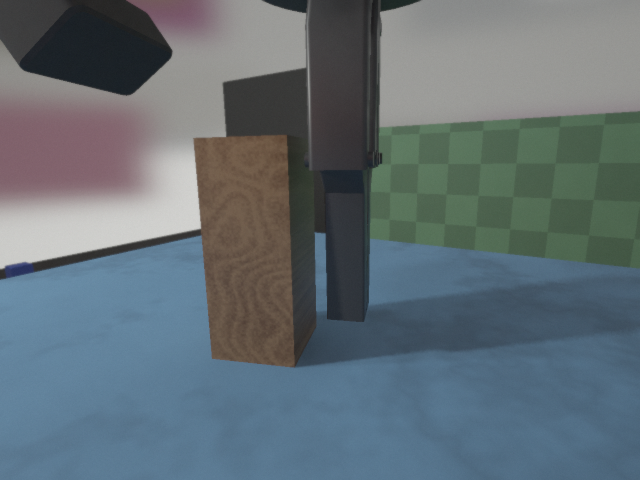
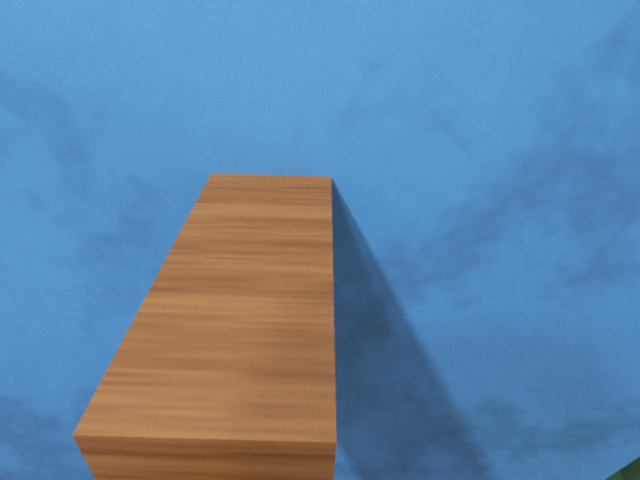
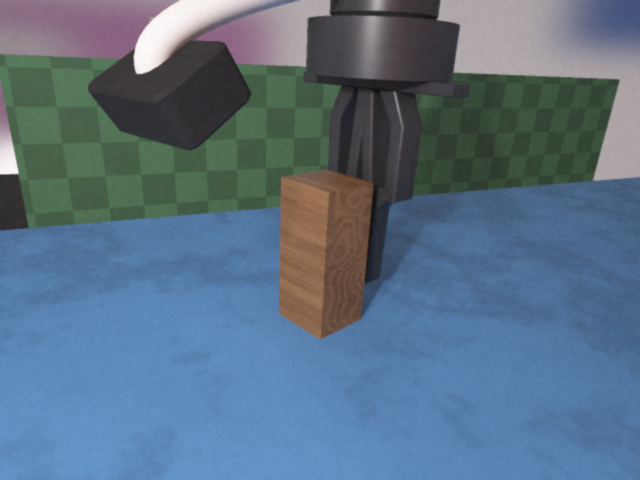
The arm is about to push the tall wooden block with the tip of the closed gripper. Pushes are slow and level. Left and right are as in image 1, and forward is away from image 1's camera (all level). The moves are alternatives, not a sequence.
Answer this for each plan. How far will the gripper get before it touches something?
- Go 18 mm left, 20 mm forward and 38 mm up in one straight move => About 18 mm
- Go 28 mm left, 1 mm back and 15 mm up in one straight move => About 9 mm
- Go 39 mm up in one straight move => All the way
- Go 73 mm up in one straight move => All the way
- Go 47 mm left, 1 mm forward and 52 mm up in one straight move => About 12 mm
